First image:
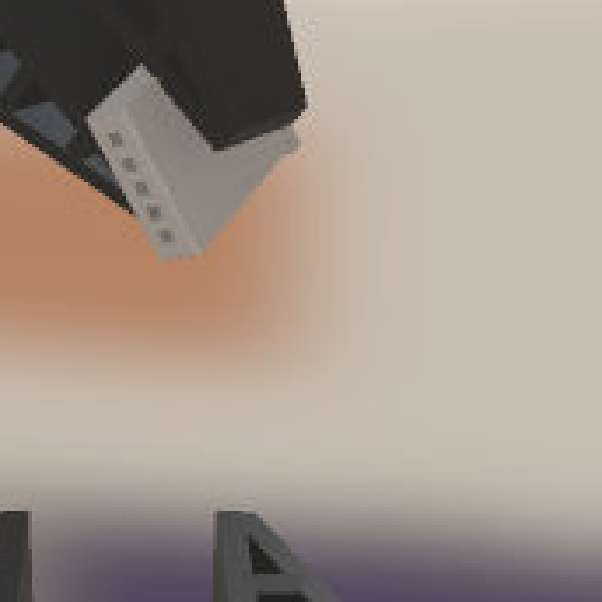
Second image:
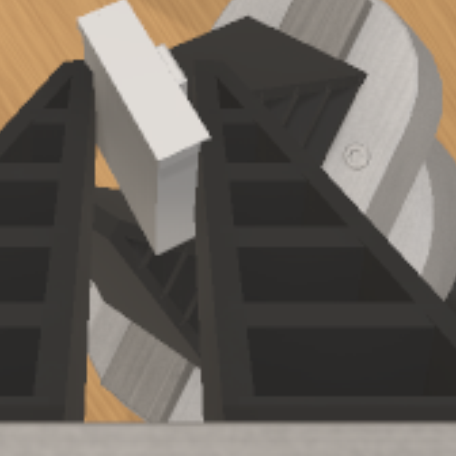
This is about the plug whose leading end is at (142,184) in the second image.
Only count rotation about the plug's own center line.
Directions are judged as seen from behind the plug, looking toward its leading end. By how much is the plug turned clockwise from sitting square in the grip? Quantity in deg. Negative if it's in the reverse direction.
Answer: -27

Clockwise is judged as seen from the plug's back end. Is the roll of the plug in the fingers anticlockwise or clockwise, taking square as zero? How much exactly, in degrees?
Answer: anticlockwise, 27°

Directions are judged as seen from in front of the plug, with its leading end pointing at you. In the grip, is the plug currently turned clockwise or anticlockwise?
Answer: clockwise

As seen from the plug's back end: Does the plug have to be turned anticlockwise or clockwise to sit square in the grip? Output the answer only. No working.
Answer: clockwise
